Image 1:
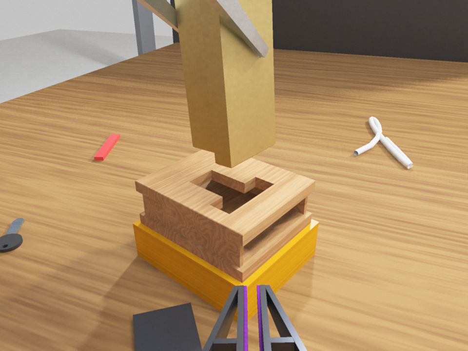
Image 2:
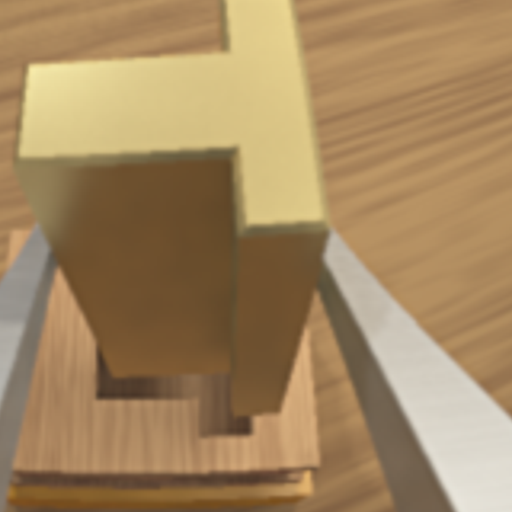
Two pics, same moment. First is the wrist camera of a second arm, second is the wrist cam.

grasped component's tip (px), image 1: (227, 149)
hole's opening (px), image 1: (225, 186)
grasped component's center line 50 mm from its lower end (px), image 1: (220, 61)
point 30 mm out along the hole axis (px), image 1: (225, 142)
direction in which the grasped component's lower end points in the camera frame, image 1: [0.07, 0.90, 0.43]
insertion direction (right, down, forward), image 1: [0.00, 0.88, 0.48]
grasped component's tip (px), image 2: (194, 342)
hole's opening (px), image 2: (173, 363)
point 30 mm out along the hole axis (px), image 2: (175, 329)
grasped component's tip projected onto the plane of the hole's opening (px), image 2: (189, 372)
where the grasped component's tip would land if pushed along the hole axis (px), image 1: (228, 190)

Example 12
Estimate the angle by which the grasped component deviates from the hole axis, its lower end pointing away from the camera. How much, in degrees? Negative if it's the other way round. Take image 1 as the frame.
-3

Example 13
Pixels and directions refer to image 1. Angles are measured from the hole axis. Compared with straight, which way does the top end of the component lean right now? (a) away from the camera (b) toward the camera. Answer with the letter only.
a

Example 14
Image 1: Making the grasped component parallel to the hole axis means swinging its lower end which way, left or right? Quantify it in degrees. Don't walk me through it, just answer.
left, 4°

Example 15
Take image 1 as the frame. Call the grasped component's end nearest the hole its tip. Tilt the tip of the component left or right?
Left

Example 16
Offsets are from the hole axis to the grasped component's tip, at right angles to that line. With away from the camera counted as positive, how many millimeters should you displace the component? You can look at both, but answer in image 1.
5 mm

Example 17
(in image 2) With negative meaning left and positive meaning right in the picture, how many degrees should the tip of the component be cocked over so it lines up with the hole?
-5°
